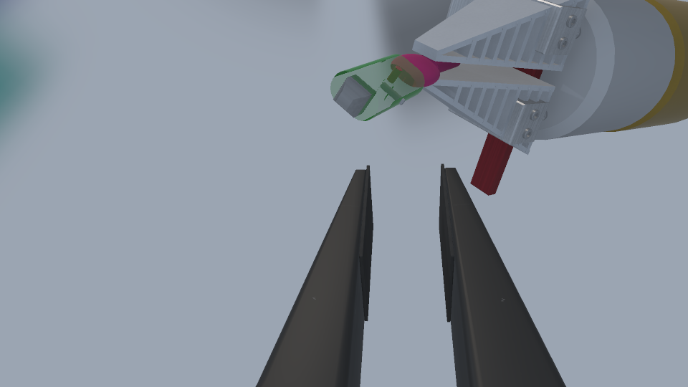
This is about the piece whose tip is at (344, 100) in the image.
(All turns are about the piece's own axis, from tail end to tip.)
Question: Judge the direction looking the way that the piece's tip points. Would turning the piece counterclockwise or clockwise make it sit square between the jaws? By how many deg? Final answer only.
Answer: 20.9 degrees clockwise
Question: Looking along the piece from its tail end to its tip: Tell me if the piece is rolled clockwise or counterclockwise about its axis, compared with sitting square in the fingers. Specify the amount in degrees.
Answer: 20.9 degrees counterclockwise
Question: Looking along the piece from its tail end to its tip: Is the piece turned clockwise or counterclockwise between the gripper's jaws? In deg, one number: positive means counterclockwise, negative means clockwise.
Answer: 20.9
